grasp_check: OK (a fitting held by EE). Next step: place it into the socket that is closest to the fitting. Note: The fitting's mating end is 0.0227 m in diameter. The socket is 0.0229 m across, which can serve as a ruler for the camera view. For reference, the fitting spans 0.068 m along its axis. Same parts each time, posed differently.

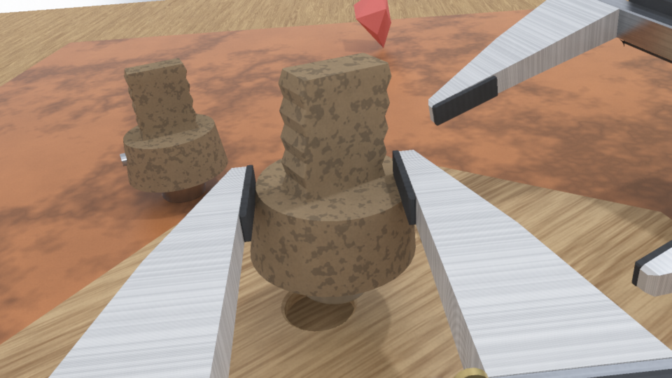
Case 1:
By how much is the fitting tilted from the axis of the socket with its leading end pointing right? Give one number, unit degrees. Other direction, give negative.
-5
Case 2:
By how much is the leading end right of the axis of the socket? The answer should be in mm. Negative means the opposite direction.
5.3
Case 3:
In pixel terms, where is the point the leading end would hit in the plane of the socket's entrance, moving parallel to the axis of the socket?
(336, 309)

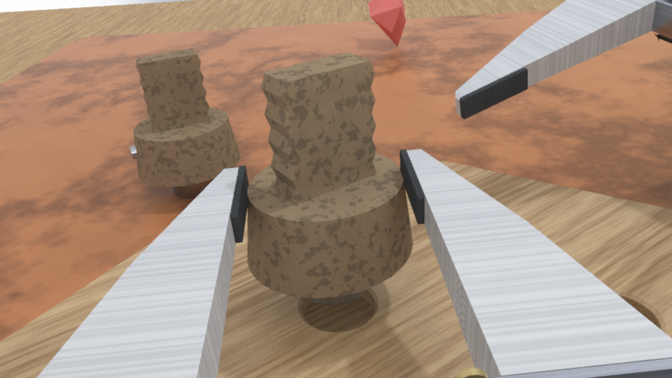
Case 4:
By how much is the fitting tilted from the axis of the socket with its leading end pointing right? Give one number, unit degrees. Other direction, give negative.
-1
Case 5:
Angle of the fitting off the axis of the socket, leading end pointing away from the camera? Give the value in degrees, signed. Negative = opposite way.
-1
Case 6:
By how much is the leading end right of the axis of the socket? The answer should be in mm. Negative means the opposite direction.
-0.9
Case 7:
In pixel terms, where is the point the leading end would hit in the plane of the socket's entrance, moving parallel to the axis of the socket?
(334, 297)

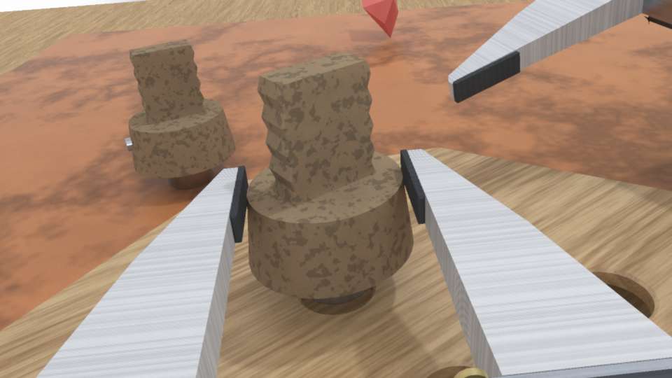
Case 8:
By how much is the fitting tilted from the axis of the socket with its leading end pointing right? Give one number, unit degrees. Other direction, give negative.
0
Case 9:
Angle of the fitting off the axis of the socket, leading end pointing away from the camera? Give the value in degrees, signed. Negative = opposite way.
0
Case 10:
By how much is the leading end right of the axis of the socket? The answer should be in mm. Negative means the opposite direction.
0.0
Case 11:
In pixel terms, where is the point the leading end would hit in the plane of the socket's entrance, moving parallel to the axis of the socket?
(335, 287)

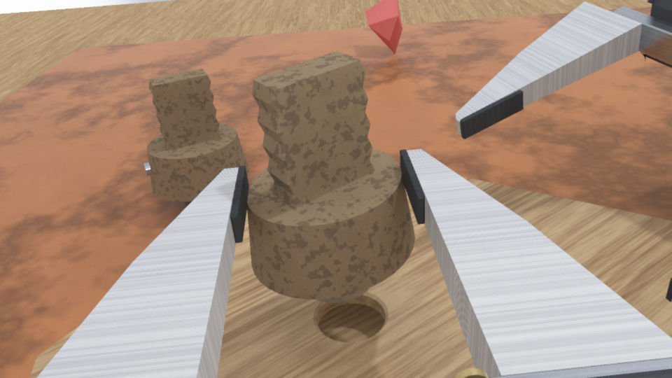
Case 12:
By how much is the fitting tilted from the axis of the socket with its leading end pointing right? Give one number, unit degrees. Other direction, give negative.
2
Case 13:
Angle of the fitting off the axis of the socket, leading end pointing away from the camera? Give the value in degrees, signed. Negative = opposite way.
1
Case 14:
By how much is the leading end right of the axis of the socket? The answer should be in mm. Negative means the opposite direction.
-2.9
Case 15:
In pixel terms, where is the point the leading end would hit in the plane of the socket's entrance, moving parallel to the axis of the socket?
(342, 322)

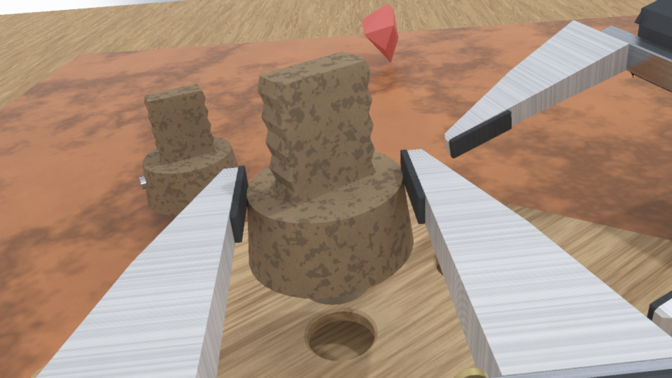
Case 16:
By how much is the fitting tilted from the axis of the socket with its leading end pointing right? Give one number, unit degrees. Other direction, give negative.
0
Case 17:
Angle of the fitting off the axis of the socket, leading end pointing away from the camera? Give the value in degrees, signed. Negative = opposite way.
0
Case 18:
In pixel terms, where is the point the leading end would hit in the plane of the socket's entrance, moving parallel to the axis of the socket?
(341, 340)

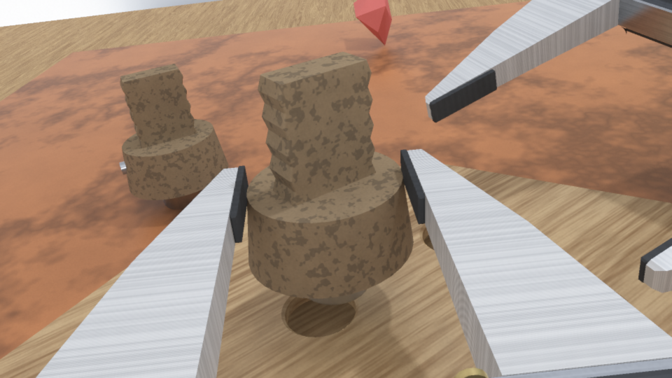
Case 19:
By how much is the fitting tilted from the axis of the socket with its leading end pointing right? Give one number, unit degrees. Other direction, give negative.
-2
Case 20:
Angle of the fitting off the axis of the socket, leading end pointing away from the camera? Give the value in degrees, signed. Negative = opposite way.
0
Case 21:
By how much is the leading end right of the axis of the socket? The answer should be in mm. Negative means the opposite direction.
6.0
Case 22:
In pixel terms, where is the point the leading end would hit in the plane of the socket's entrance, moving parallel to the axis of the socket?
(338, 306)

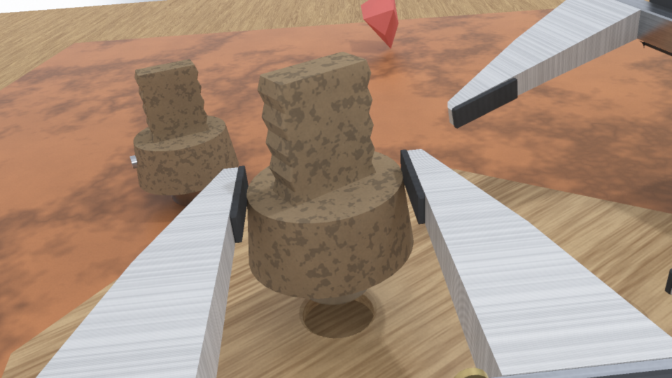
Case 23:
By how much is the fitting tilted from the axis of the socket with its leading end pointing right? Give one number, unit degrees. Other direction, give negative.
0
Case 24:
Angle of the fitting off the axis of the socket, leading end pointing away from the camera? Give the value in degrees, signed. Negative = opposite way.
0
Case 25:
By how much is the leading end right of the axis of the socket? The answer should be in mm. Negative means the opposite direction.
0.0
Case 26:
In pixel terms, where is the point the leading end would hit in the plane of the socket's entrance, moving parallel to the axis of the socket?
(338, 309)

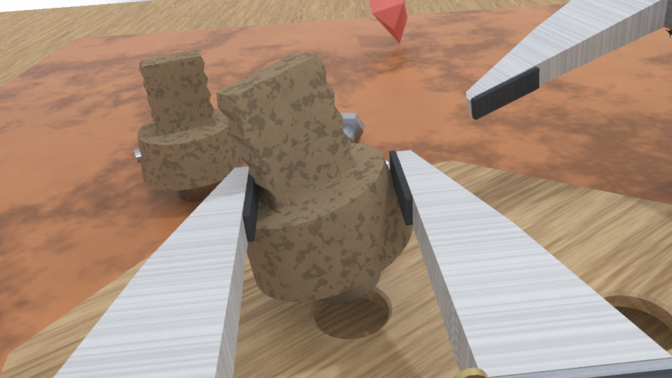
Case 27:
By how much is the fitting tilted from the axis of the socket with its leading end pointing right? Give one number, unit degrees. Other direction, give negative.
13
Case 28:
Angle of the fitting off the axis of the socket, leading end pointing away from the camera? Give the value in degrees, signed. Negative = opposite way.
-2
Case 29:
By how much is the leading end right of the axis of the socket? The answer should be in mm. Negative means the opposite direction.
-0.6
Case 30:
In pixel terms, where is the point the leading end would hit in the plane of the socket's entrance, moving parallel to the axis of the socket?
(348, 297)
